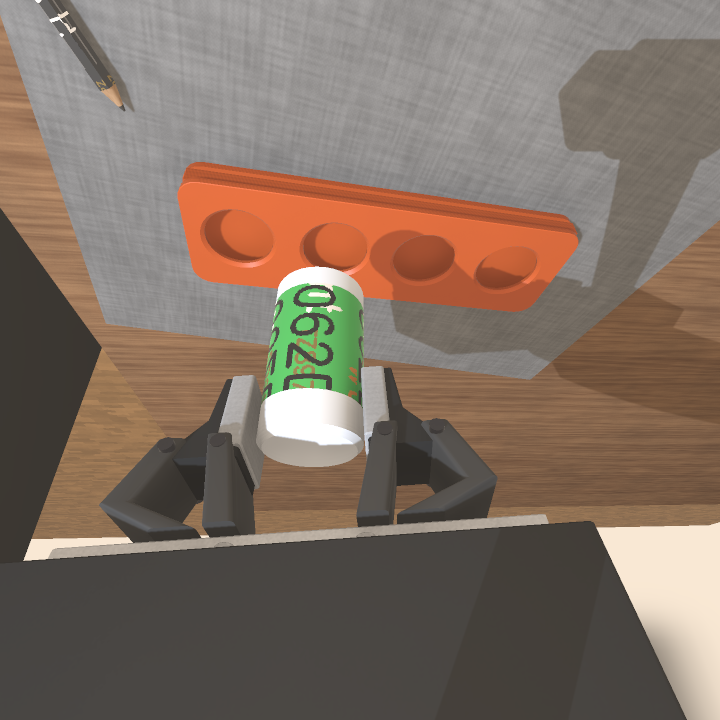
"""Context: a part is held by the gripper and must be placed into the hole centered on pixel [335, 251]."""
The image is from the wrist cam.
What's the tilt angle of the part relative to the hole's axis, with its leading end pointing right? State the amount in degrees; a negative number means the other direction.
+2

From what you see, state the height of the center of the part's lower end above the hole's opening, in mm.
70

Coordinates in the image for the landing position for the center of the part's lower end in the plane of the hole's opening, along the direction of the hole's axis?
[323, 191]

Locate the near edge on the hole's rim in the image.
[336, 225]

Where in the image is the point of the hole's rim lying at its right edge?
[367, 252]

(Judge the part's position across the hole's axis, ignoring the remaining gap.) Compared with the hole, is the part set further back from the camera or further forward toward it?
Further forward

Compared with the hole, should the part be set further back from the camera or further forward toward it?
Further back

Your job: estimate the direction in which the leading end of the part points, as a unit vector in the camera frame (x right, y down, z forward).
[-0.01, -0.84, 0.54]

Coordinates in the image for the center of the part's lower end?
[321, 294]

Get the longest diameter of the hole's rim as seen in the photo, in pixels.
64

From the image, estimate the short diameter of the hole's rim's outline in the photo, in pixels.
49

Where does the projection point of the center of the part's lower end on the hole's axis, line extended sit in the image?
[335, 349]
